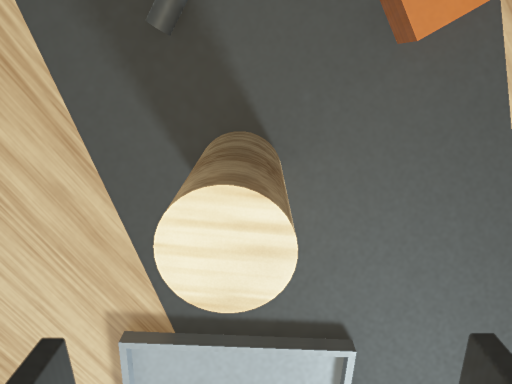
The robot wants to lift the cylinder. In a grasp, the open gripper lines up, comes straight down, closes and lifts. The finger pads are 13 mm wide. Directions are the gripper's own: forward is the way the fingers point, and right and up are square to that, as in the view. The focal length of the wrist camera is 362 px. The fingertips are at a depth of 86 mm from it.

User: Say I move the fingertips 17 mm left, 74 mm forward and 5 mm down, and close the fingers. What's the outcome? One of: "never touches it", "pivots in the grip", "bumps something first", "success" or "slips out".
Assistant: success

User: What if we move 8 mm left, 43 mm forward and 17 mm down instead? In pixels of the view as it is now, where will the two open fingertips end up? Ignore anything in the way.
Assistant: (118, 308) and (370, 305)

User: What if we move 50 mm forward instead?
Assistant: (138, 257) and (390, 254)

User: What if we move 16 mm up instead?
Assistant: (58, 306) and (474, 301)
